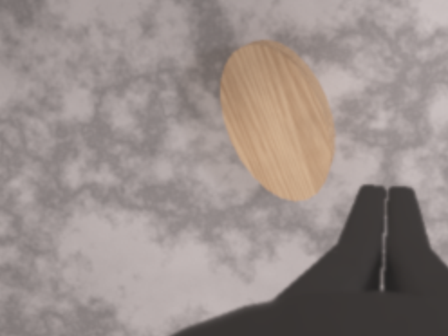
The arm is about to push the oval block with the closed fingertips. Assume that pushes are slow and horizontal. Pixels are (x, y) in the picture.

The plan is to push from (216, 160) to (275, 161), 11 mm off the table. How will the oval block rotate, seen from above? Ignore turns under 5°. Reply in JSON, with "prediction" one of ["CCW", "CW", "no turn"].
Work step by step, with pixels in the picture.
In the picture, it goes mostly right.
The center of mass is at (280, 118).
The push's line passes below the center of mass.
Pushing right, below the center of mass, turns it counterclockwise.
Answer: {"prediction": "CCW"}
